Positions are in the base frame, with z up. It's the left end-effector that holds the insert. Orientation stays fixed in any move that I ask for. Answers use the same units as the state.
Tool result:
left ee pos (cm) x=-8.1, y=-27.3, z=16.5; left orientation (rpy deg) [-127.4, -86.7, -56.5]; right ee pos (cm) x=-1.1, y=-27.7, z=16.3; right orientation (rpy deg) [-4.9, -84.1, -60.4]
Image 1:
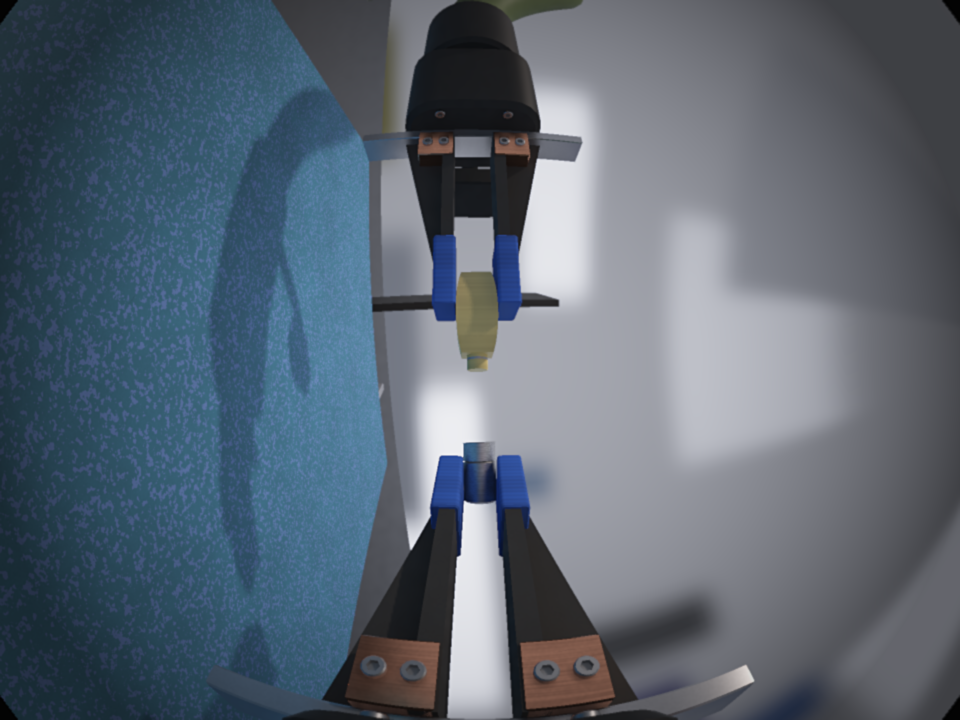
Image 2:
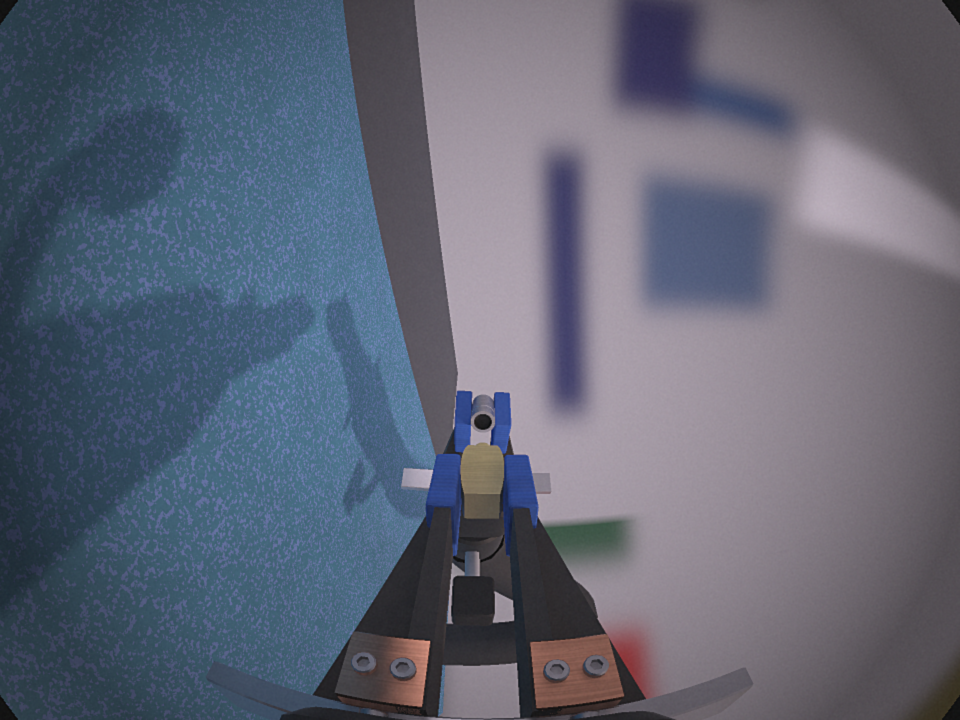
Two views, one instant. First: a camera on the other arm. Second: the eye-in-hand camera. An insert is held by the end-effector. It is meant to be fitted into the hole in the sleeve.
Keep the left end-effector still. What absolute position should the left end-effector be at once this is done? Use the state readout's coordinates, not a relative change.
x=-8.1, y=-27.3, z=16.5
